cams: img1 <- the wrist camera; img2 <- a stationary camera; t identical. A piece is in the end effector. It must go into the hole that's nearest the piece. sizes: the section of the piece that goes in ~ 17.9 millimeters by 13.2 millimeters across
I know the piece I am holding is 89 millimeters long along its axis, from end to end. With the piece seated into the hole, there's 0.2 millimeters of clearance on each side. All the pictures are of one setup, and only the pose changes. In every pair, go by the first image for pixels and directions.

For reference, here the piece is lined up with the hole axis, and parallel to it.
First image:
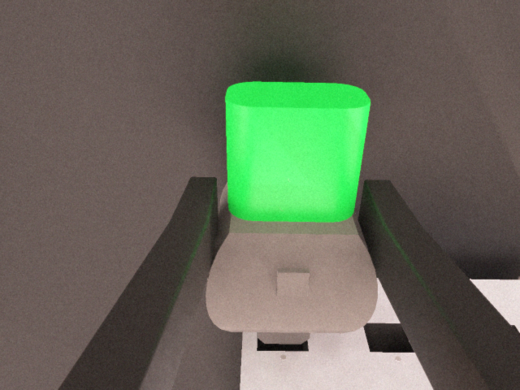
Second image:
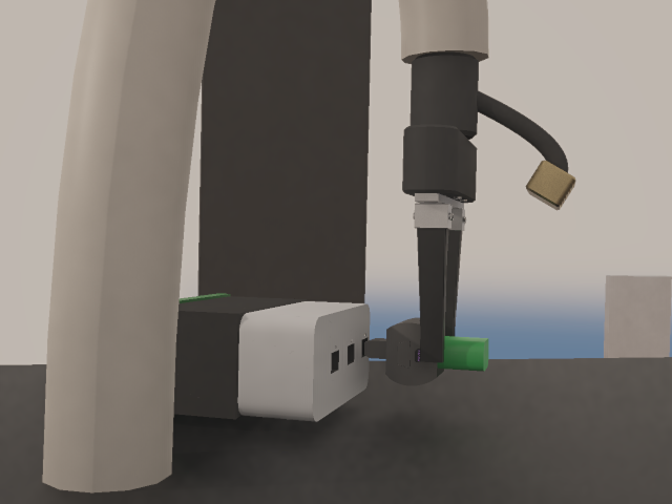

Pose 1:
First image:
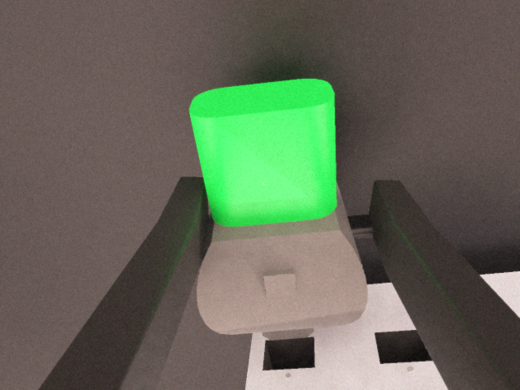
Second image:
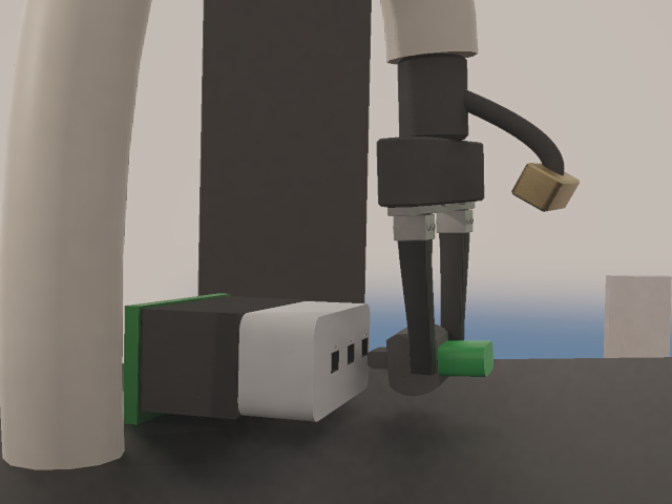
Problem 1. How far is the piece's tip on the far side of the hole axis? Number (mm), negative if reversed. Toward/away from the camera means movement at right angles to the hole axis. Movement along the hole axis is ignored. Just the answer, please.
7.3
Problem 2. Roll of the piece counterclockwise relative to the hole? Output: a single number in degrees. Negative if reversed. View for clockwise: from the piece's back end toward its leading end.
4.7
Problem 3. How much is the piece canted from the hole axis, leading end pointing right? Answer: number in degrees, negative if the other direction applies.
-3.8
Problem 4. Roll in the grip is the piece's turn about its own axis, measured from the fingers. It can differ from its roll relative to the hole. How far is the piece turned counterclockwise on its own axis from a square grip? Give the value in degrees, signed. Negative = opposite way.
0.5
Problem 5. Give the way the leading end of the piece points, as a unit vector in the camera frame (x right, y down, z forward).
[0.11, 0.84, 0.54]
